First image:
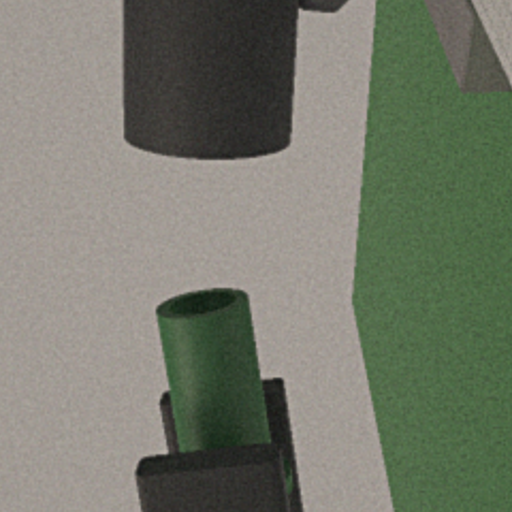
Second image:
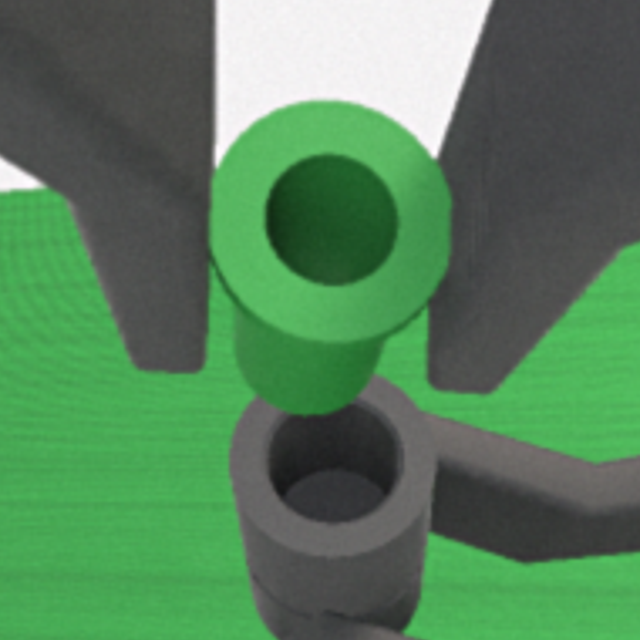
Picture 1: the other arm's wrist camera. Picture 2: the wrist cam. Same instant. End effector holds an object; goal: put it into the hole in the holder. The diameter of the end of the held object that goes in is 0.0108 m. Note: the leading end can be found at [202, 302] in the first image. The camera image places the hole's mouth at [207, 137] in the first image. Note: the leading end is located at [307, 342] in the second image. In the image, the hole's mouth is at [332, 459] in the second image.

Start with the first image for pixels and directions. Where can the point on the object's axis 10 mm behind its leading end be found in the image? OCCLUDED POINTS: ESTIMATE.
[215, 383]

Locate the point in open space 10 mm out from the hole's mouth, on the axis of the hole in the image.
[205, 226]

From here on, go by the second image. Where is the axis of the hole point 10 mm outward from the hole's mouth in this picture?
[331, 407]

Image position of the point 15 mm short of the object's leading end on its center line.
[321, 272]

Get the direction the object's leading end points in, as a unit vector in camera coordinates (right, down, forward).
[-0.12, 0.06, 0.99]

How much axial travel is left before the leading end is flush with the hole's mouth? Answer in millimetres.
19.9 mm

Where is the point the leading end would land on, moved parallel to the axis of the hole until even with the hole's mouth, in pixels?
[313, 455]

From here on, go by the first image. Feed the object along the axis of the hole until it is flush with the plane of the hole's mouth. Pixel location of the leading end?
[206, 133]

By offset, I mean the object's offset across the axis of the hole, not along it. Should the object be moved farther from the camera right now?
No

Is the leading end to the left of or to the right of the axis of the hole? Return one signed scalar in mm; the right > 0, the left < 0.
-0.1

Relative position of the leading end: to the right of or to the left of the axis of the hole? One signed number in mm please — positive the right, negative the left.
-0.1

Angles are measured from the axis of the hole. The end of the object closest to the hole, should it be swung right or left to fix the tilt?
It should be swung right.

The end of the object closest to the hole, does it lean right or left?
It leans left.

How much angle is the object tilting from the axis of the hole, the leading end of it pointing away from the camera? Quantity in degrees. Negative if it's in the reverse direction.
6
